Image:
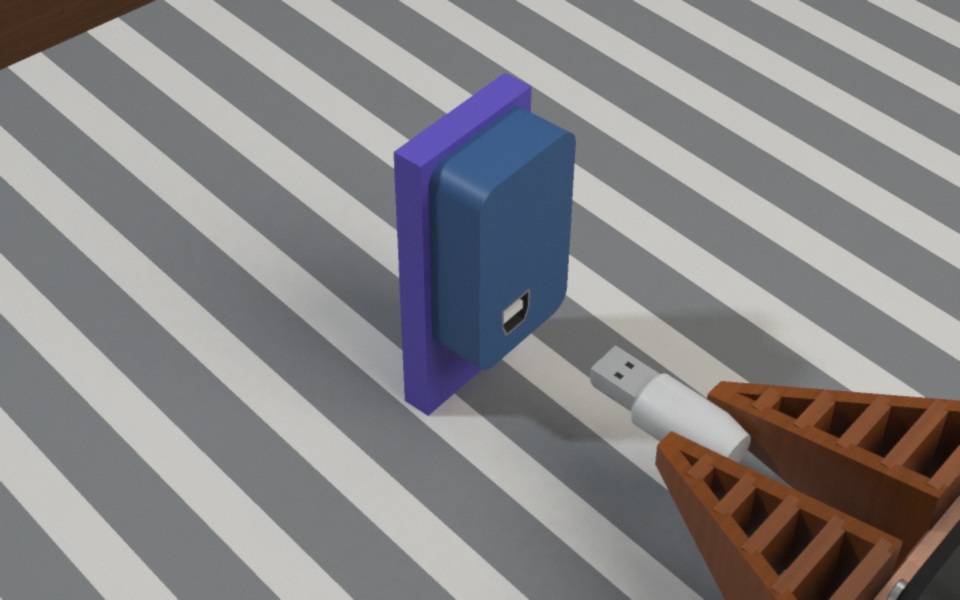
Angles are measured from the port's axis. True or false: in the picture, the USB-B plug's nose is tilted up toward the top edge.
True
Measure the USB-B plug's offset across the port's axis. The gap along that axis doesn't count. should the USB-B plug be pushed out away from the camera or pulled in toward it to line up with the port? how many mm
pulled in toward the camera, 1 mm
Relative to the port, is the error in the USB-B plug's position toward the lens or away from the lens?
Away from the lens
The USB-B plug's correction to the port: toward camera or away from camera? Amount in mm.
Toward camera, 1 mm.
